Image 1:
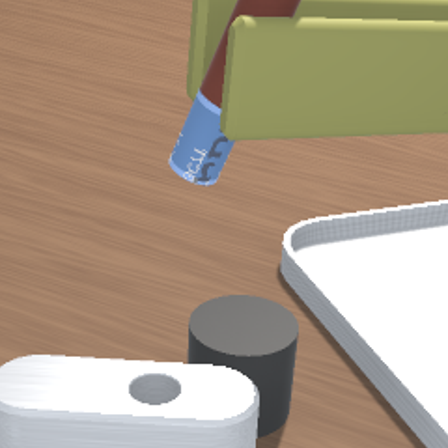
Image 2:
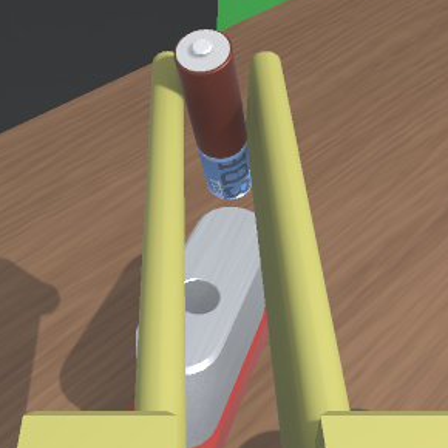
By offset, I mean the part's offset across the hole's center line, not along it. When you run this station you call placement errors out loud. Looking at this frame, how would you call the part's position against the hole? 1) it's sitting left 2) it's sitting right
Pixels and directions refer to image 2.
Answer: 2
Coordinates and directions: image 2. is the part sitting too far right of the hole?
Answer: yes
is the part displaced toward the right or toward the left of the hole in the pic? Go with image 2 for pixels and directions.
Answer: toward the right
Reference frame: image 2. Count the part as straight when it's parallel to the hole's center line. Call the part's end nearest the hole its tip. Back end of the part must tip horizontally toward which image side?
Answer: Right
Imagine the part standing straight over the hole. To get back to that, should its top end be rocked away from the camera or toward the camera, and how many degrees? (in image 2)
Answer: Away from the camera, 19 degrees.
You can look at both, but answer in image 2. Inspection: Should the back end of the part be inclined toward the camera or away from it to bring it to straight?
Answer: The back end should be inclined 19° away from the camera.
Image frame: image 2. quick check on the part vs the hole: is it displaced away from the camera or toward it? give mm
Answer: toward the camera, 9.3 mm
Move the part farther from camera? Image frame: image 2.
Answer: Yes
